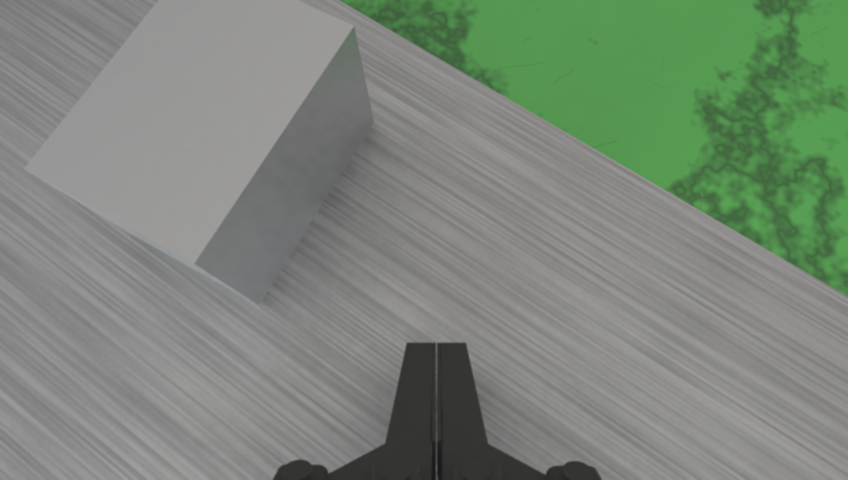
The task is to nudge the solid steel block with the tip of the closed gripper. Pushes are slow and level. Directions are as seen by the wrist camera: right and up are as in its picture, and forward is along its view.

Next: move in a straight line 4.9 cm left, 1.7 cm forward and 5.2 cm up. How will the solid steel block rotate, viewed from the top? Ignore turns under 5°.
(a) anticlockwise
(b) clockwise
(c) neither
c
